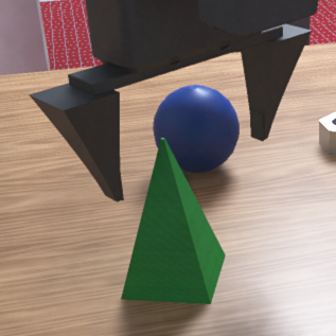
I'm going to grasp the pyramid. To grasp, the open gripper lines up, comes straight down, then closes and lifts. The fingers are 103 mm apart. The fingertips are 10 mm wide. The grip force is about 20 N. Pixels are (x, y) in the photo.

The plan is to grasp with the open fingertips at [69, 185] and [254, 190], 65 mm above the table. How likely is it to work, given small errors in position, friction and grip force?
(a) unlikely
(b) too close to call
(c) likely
b
